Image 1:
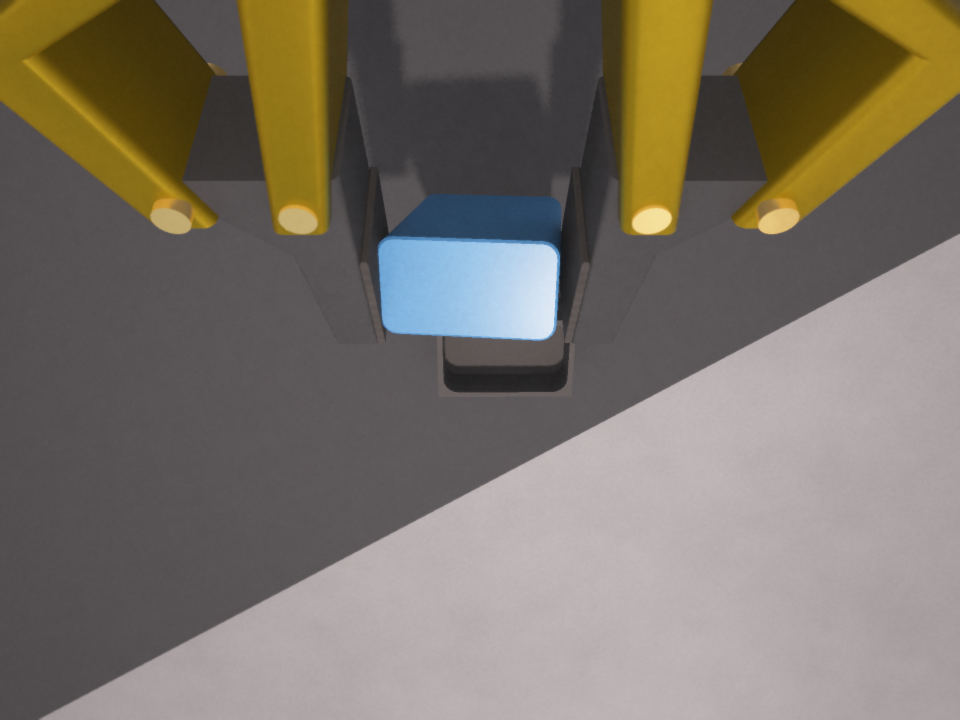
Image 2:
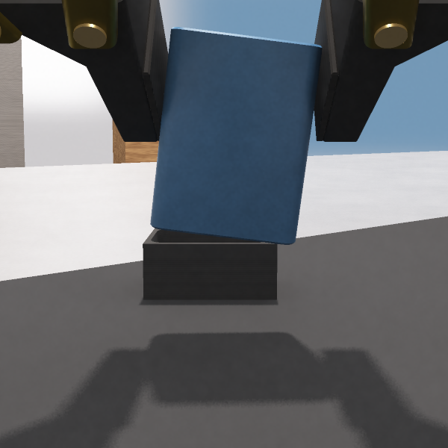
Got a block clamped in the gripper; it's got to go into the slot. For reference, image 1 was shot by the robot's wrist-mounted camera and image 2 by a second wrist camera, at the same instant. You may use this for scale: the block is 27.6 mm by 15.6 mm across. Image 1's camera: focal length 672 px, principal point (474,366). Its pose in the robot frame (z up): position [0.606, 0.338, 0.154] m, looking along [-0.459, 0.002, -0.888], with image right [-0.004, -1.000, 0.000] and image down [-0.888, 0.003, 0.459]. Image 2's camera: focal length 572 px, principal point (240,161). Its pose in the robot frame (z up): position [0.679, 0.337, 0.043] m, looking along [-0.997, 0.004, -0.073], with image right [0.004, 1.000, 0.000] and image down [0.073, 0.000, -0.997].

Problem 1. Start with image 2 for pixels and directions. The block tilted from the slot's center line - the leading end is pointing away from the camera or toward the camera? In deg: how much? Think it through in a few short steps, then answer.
If it were straight, the block would be seen about 79° from end-on
It's seen about 76° from end-on
Its rear end leans 79 - 76 = 3° toward the camera, so its leading end points away from the camera
Final answer: away, 3°
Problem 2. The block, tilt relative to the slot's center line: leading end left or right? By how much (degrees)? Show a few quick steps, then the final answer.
Leading end at (223,227)
30 mm back along its center line: (242,75)
If it were straight, that would be at (223,74)
The difference has a component of 18.9 px right
At about 5.19 px/mm, that's 18.9 / 5.19 = 3.6 mm
Its rear end leans asin(3.6 / 30) = 7° that way, so its leading end points left
Final answer: left, 7°
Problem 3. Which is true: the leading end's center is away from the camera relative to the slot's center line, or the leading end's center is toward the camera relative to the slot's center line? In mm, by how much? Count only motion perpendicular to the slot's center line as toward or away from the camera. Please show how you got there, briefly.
Image 2: leading end at (223,227), slot at (212,235)
Image 1: leading end at (491,234), slot at (505,359)
Let g be the gap along the axis, d the offset away from image 2's camera, and s the offset to the right in image 2
s ≈ 2.6 mm
In image 2 it looks 1.5 mm out along the axis: 0.98 g + 0.2 d = 1.5
In image 1 it looks -25.4 mm out along the axis: 0.45 g + 0.89 d - 0.05 s = -25.4
Solving: g = 8.2 mm, d = -32.5 mm
Final answer: toward, 32.5 mm
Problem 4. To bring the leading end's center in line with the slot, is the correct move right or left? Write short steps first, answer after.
Leading end at (223,227), slot at (212,235)
Gap along the axis ≈ 8.1 mm
Pushed straight in, it lands at (223,268)
Its miss has a component of 11.5 px right
Scale that way ≈ 4.41 px/mm
Offset = 11.5 / 4.41 = 2.6 mm
Final answer: left
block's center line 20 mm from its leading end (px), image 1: (479,260)
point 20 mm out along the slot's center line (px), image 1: (509,403)
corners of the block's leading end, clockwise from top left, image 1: (422,193), (562,196), (558,274), (424,269)
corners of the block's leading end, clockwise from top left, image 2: (159,210), (289,226), (296,246), (147,228)
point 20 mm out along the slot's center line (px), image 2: (211,157)
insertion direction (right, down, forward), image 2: [0.00, 1.00, 0.07]
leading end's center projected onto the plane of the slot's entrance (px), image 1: (490,223)
